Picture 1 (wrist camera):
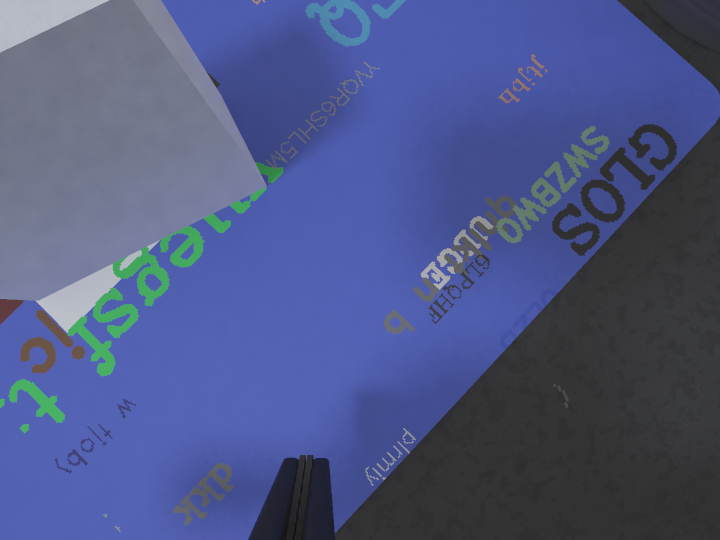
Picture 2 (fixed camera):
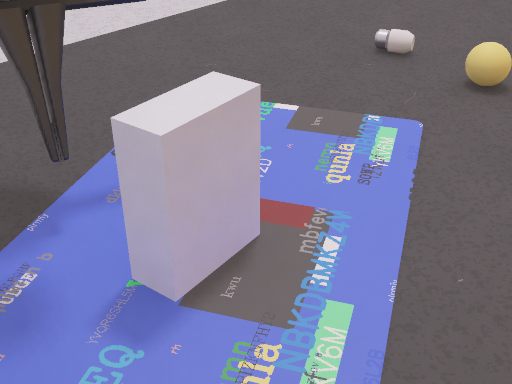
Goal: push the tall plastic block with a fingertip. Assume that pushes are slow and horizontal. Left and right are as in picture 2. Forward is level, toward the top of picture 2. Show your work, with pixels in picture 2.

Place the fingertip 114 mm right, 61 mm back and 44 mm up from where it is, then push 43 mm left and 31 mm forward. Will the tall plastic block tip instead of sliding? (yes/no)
Center of mass: (194, 183)
Path: (278, 139) to (182, 108)
The push is 82 mm up, and the edge of the base is 15 mm past the center of mass.
Tipping takes table friction over about 0.2, and most tables have more.
Answer: yes
